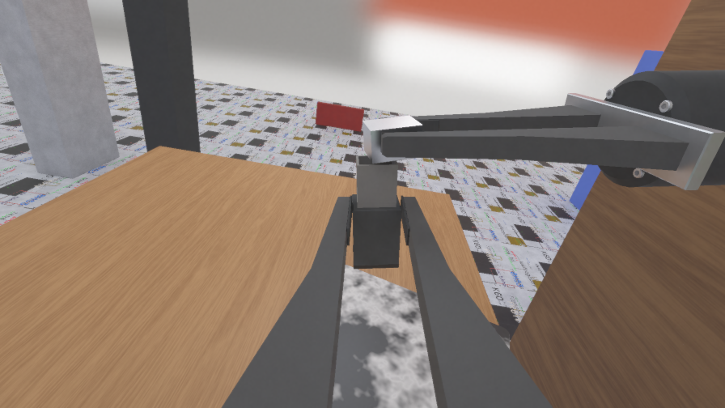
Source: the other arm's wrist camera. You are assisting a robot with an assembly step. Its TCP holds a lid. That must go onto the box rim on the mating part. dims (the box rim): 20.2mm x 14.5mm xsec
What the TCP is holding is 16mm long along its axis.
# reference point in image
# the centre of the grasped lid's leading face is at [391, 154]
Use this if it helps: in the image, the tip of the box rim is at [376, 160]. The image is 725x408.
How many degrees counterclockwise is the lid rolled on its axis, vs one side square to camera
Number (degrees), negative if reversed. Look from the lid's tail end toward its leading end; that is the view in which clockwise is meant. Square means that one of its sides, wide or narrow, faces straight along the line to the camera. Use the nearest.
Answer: 15
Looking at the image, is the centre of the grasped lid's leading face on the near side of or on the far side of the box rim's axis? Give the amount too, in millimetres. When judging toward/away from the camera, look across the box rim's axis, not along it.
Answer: 2.1 mm to the far side
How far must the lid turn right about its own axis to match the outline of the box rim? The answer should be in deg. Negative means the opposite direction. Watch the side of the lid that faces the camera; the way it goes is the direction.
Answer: -9
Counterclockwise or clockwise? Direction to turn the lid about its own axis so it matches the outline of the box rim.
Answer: Clockwise
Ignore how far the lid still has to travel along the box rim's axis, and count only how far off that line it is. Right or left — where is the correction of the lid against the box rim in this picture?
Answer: Left
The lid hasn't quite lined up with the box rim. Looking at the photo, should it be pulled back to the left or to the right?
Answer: It should be pulled back to the left.
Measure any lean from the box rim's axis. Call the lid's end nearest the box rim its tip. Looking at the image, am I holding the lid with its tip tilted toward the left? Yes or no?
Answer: No
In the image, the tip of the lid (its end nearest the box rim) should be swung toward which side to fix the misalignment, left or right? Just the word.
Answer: left
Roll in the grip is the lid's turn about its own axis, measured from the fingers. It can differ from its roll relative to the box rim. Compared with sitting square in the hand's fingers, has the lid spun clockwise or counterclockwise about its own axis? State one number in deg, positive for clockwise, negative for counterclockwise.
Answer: -9
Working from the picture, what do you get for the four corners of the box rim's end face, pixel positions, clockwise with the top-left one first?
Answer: [356, 155], [394, 154], [398, 164], [356, 165]
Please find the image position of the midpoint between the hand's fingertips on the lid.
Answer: [379, 135]
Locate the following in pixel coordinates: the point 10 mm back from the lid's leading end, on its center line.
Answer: [391, 135]
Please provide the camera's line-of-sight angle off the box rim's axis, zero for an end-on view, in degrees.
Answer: 70
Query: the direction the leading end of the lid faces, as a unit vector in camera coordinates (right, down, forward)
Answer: [0.06, 0.87, 0.48]
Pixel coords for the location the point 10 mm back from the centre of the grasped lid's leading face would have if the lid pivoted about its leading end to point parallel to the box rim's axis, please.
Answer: [392, 134]
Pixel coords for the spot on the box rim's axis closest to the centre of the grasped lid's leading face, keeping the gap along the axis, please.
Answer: [376, 155]
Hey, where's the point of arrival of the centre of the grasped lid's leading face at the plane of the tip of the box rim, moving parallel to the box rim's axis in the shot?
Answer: [391, 158]
